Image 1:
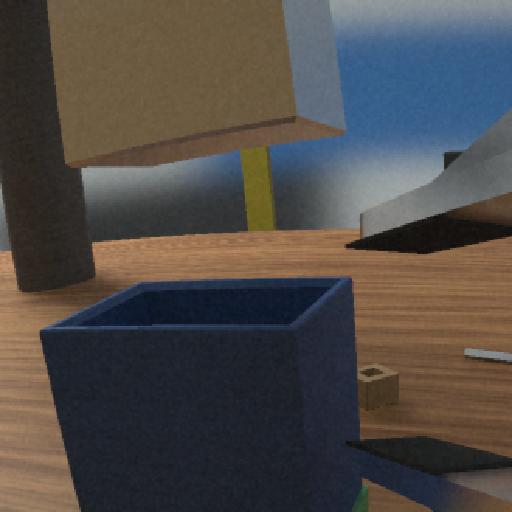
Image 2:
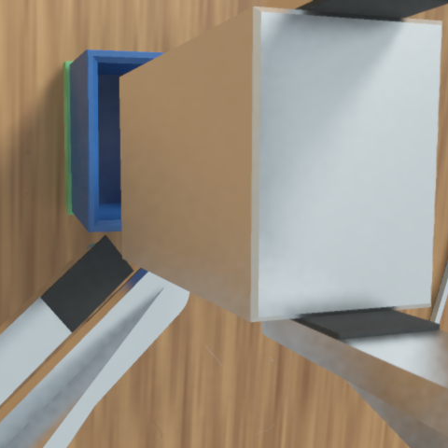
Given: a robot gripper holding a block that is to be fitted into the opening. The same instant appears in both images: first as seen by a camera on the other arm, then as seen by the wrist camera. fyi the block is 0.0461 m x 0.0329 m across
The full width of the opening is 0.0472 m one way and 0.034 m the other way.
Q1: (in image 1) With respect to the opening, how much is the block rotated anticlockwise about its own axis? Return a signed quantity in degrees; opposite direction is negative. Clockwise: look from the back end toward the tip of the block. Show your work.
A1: Across its tip, its midline runs from (116, 166) to (321, 129)
Matched to the opening, that would run from (116, 166) to (321, 129)
So it's rolled about 0°
Final answer: 0
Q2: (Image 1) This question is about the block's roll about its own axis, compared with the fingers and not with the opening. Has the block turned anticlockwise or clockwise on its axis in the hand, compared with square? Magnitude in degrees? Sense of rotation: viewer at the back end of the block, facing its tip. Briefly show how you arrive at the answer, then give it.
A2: Across its tip, its midline runs from (116, 166) to (321, 129)
Square in the fingers, that would run from (116, 166) to (321, 129)
So it's rolled about 0°
Final answer: 0°
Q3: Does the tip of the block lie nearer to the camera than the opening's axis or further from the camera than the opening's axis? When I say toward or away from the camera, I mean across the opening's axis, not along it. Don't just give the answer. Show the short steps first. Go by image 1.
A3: Image 1: tip at (211, 147), opening at (201, 299)
Image 2: tip at (180, 168), opening at (154, 143)
Let g be the gap along the axis, d the offset away from image 1's camera, and s the offset to the right in image 1
s ≈ 5.4 mm
In image 1 it looks 29.7 mm out along the axis: 0.98 g + 0.22 d = 29.7
In image 2 it looks 7.6 mm out along the axis: 0.21 g + 0.83 d + 0.52 s = 7.6
Solving: g = 30.8 mm, d = -2.0 mm
Final answer: nearer
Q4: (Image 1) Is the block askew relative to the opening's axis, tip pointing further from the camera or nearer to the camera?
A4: nearer
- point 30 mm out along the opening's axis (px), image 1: (184, 155)
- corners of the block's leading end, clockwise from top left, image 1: (72, 167), (294, 122), (342, 135), (153, 166)
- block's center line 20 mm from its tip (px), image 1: (199, 50)
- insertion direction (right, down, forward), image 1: [0.09, 0.91, 0.41]
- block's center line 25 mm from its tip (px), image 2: (215, 168)
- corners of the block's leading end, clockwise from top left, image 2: (121, 81), (234, 85), (233, 249), (124, 254)
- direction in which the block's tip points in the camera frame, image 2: [-0.32, -0.11, 0.94]
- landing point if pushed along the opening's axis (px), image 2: (155, 162)
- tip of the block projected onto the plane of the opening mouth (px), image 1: (228, 298)
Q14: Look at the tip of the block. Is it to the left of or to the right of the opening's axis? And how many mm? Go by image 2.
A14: 0.3 mm right
